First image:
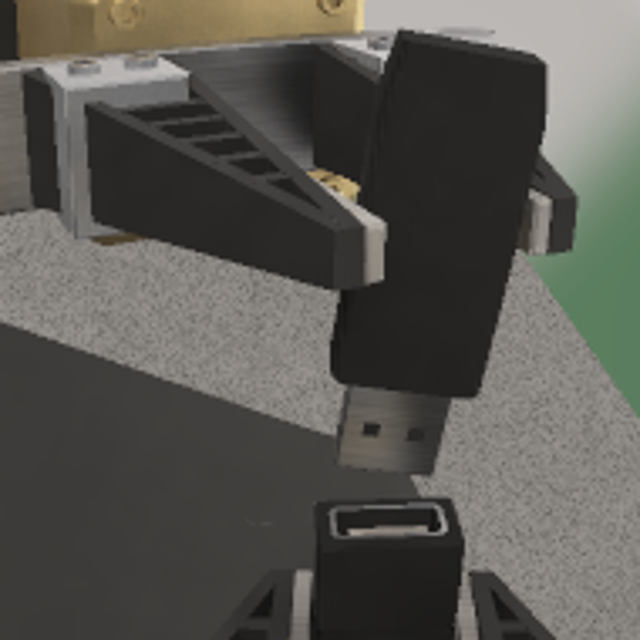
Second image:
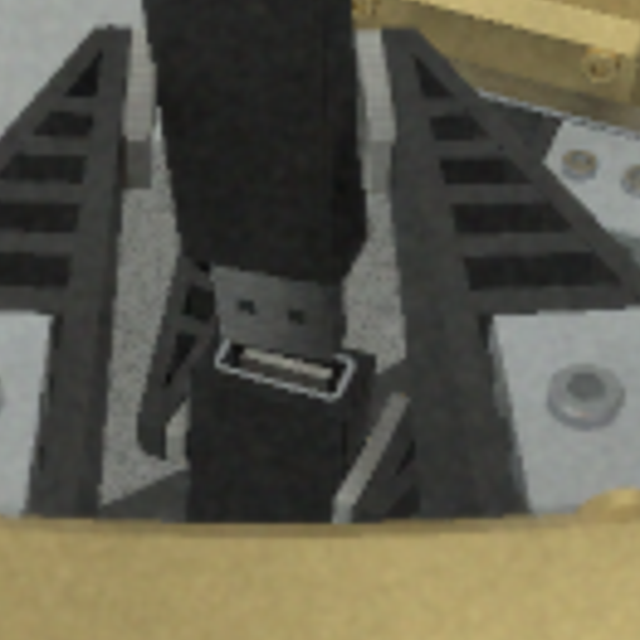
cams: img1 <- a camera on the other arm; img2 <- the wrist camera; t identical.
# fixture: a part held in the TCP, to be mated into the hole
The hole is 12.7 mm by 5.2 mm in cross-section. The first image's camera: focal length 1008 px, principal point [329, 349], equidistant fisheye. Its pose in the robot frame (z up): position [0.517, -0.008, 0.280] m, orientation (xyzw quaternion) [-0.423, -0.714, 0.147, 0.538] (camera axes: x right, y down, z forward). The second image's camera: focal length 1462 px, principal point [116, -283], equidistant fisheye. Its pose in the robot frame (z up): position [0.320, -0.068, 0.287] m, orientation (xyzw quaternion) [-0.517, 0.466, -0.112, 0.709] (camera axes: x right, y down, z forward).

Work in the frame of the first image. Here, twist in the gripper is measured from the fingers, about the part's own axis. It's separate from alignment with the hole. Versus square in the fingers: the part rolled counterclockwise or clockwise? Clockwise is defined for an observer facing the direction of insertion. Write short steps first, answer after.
Across its tip, its midline runs from [333, 456] to [431, 467]
Square in the fingers, that would run from [338, 468] to [425, 456]
So it's rolled about 24° clockwise
Final answer: clockwise
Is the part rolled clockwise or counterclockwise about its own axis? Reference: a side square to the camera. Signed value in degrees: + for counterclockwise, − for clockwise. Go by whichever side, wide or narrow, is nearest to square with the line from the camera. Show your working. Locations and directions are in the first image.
Across its tip, its midline runs from [333, 456] to [431, 467]
Square to the camera, that would run from [334, 451] to [431, 473]
So it's rolled about 11° counterclockwise
Final answer: 11
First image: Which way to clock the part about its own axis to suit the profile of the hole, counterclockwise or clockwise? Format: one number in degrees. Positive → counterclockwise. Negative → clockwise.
3
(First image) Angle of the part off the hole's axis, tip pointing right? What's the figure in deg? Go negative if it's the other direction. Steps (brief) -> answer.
Tip at [382, 462]
50 mm back along its center line: [472, 48]
If it were straight, that would be at [400, 40]
The difference has a component of 71.6 px right
At about 9.9 px/mm, that's 71.6 / 9.9 = 7.2 mm
Its back end leans asin(7.2 / 50) = 8° that way, so its tip points left
Final answer: -8
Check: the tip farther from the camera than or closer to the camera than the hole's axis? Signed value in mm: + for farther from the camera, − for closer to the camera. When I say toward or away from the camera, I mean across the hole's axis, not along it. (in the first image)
2.6
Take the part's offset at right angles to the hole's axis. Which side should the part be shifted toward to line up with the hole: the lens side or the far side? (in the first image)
the lens side
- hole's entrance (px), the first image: [387, 521]
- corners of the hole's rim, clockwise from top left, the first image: [334, 510], [435, 506], [442, 531], [337, 535]
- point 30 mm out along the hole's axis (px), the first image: [400, 294]
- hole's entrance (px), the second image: [284, 363]
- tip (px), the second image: [284, 338]
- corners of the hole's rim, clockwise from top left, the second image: [236, 332], [349, 362], [333, 396], [218, 364]
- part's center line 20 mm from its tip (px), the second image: [267, 184]
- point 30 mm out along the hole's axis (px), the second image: [300, 148]
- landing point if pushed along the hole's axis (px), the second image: [280, 382]
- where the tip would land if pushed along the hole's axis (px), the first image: [380, 508]
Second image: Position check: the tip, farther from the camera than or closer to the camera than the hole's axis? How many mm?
2.7 mm closer
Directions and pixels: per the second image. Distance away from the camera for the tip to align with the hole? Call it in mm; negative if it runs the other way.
2.7
